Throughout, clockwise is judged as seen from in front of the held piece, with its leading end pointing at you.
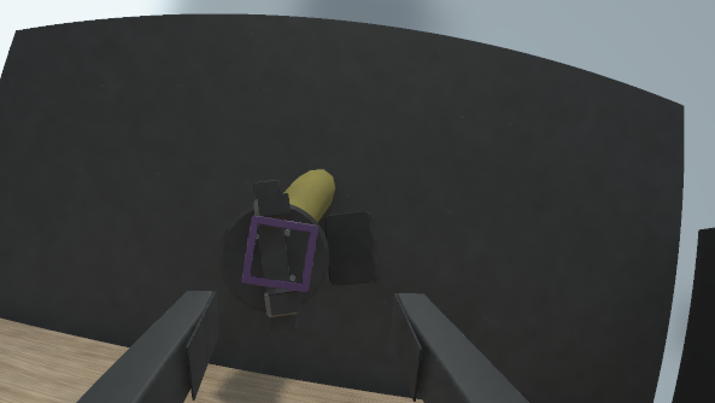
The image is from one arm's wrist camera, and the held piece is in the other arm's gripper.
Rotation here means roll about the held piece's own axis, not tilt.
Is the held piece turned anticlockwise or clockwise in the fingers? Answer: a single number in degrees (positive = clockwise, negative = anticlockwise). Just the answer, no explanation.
16

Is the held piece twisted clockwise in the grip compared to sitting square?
Yes
